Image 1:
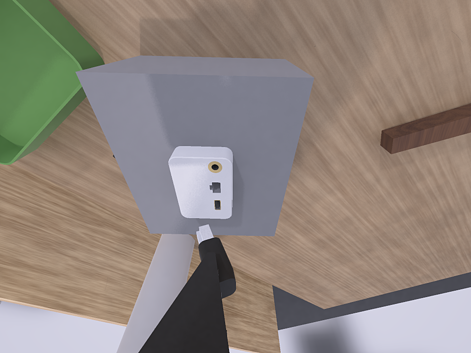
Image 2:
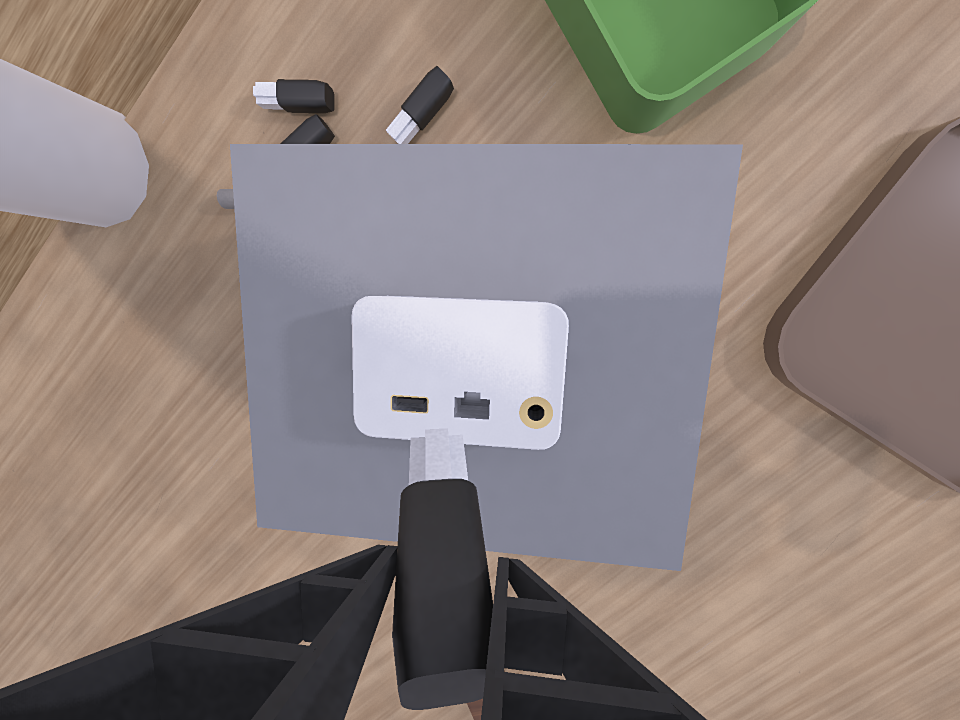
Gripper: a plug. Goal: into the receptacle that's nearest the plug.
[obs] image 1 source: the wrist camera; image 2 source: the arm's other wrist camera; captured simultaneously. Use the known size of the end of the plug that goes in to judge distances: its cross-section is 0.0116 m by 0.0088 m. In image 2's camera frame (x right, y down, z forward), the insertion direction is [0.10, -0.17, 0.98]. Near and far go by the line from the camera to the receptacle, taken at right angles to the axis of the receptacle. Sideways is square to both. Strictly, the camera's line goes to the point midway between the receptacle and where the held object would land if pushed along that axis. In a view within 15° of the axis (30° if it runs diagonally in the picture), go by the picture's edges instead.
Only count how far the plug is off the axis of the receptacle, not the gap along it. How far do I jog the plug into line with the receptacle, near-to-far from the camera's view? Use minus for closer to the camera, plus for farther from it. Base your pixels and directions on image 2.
+2.7 mm
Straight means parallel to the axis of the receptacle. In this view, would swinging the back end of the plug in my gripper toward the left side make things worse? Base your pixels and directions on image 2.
No
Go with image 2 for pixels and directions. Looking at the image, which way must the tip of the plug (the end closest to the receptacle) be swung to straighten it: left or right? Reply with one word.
right
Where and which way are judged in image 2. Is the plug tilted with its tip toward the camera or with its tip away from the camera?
It's tilted 16° with its tip toward the camera.
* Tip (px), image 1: (204, 232)
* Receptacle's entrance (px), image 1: (216, 187)
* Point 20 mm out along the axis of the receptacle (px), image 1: (213, 205)
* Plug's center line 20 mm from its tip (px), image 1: (211, 253)
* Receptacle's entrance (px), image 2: (471, 408)
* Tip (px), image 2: (437, 445)
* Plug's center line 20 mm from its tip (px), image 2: (440, 524)
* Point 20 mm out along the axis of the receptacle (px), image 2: (462, 428)
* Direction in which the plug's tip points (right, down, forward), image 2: [-0.13, -0.54, 0.83]
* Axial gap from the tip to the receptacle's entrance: 43.0 mm
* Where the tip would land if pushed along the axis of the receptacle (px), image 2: (465, 396)
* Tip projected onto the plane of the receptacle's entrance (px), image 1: (211, 189)
